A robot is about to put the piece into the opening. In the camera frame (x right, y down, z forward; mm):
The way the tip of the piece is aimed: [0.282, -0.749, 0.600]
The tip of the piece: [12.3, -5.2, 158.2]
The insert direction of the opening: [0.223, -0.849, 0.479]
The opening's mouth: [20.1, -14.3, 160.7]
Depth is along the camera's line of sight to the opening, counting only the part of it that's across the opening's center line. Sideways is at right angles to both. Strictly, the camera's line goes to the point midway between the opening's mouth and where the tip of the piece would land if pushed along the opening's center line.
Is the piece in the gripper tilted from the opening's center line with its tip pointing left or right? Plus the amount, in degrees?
Right, 4°

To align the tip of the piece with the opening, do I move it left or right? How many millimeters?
Right, 5.5 mm

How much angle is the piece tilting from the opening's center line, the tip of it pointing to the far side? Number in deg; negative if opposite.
9

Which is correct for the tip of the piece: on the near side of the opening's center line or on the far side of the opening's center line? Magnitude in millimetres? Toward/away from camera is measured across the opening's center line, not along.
Far side, 2.4 mm
